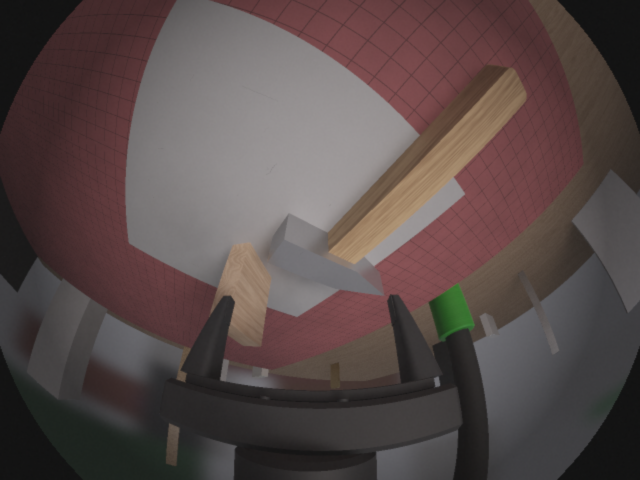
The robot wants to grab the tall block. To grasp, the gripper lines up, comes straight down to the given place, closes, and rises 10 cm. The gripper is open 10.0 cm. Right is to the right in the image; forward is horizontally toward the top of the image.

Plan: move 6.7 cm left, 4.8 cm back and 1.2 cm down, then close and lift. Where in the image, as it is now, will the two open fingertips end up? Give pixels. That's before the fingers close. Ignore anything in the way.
[191, 306] and [291, 314]

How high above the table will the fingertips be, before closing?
5.9 cm

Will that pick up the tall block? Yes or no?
Yes

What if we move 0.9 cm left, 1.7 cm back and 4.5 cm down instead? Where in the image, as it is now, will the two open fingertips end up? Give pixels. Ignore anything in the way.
[243, 263] and [362, 261]

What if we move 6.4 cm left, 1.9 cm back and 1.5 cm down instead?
[179, 288] and [290, 294]
